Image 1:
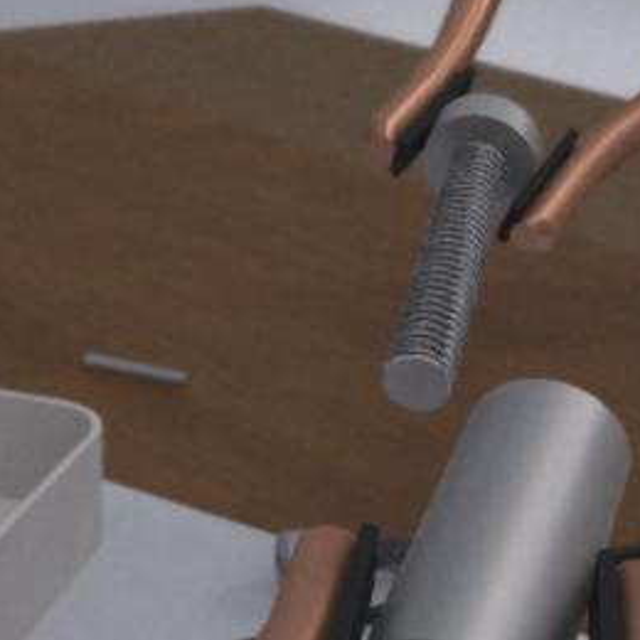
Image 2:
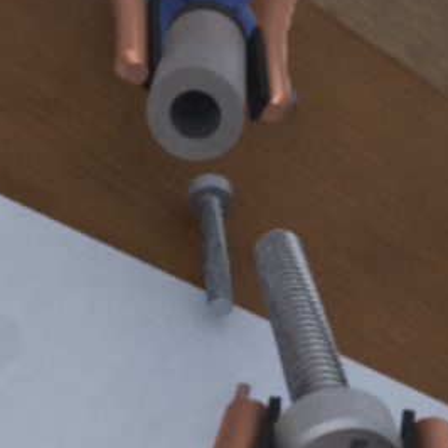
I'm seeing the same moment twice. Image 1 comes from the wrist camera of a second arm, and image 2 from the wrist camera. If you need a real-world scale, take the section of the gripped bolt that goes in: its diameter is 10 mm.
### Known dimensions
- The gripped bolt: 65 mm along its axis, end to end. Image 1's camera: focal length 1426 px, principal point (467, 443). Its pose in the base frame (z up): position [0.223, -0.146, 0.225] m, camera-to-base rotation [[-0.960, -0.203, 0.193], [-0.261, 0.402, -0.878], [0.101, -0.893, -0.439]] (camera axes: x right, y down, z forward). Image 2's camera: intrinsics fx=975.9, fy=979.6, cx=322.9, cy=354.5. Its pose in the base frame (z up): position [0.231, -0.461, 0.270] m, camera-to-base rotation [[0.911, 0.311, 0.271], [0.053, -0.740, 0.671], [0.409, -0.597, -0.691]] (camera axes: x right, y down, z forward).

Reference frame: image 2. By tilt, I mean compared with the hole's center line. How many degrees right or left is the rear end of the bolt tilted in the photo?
7.5° right.
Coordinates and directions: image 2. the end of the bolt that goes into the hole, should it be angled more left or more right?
right
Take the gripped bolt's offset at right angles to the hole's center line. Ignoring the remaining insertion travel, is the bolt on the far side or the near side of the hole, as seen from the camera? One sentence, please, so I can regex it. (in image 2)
It is on the far side.
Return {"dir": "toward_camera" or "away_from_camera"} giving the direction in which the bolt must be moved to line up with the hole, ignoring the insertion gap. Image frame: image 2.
{"dir": "toward_camera"}
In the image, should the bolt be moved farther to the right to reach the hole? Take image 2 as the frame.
No
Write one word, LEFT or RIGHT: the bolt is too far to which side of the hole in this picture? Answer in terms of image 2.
RIGHT
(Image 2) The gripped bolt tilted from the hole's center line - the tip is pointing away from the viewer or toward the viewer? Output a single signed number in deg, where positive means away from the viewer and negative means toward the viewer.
-0.6
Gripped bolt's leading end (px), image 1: (415, 385)
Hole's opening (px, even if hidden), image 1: (548, 447)
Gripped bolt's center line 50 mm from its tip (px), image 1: (472, 189)
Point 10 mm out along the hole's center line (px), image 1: (567, 396)
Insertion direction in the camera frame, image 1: [-0.28, 0.62, -0.74]
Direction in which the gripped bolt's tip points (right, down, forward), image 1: [-0.16, 0.66, -0.73]
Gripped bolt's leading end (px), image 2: (278, 250)
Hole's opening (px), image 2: (195, 115)
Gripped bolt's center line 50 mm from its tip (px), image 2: (324, 407)
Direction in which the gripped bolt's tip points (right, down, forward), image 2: [-0.18, -0.57, 0.80]
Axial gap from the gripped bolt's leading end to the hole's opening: 20.8 mm
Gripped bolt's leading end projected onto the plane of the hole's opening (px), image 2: (276, 204)
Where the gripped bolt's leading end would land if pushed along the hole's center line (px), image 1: (365, 482)
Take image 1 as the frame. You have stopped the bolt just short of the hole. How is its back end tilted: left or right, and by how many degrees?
Left, 7.5°
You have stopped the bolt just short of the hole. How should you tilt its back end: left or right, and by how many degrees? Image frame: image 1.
Right, 7.5°
